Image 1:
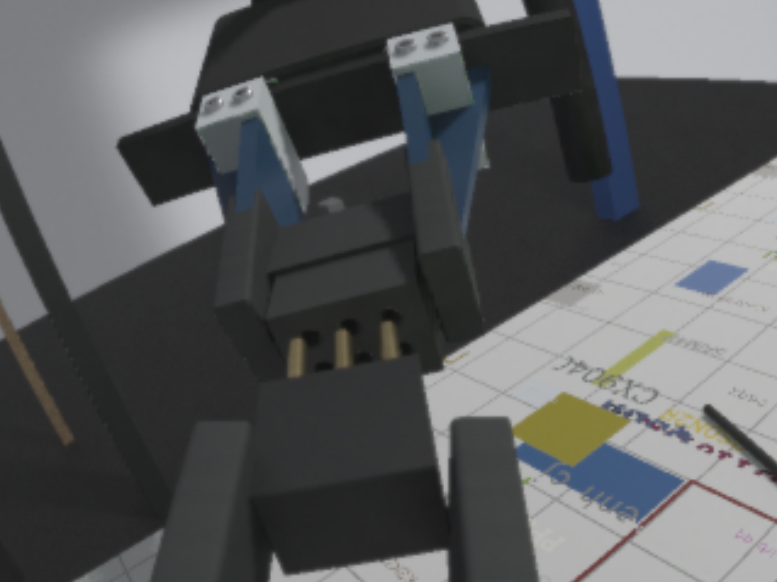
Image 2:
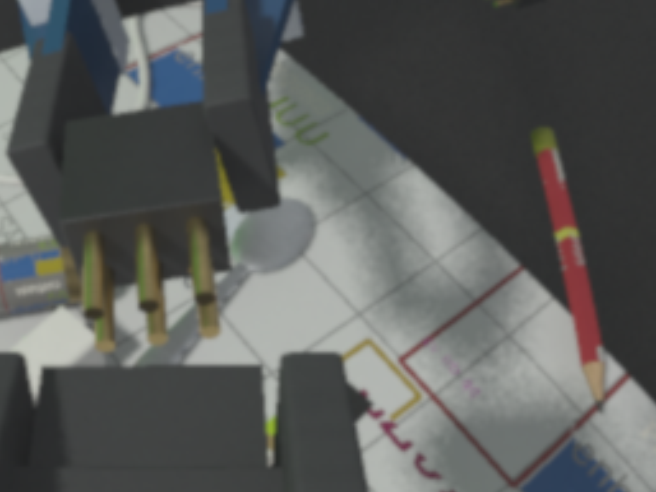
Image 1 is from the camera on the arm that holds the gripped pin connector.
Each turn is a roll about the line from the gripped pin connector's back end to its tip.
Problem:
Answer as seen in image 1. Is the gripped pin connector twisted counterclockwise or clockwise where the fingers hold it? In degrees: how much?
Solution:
8° counterclockwise
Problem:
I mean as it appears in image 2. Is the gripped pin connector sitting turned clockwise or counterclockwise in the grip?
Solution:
clockwise
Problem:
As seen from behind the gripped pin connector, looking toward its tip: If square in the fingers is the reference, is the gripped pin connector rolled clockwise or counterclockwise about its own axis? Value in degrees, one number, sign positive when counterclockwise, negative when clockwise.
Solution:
8
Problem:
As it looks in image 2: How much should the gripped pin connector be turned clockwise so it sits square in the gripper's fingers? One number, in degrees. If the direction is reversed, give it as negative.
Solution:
-8
